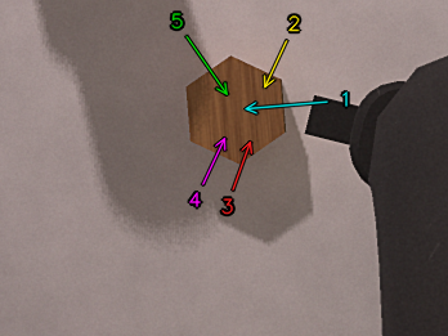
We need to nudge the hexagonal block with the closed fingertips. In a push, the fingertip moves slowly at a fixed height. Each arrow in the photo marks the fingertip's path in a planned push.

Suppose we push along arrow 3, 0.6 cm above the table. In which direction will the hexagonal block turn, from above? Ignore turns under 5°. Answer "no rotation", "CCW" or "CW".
CCW
